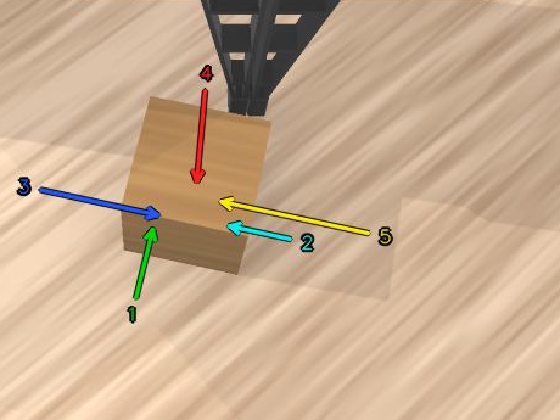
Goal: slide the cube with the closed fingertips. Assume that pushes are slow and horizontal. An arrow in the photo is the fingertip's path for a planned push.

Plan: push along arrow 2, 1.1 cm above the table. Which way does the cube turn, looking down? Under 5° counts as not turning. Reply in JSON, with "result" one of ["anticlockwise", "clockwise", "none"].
{"result": "clockwise"}
